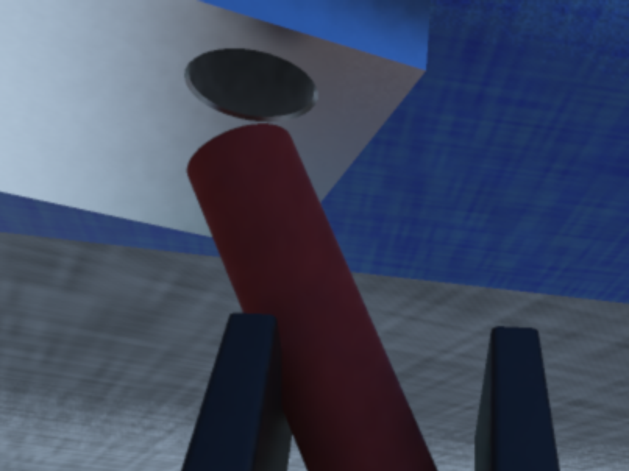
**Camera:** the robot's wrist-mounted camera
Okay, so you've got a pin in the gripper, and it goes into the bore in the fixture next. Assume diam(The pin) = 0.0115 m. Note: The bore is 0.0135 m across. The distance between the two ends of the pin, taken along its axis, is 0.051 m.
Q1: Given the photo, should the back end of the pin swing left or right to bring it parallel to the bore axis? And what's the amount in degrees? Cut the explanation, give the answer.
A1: Left, 26°
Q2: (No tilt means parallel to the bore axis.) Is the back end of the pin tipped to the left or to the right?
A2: right
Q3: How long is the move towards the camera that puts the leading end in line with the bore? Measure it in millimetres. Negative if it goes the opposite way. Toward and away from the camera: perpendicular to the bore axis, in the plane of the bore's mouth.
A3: -2
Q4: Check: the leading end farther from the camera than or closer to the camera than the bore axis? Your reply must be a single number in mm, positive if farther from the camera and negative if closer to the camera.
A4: -2
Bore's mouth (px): [251, 87]
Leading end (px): [240, 157]
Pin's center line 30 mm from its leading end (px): [348, 414]
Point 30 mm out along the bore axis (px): [219, 348]
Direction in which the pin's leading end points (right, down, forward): [-0.40, -0.89, 0.23]
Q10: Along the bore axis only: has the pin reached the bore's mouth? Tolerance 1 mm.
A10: No
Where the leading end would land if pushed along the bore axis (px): [250, 76]
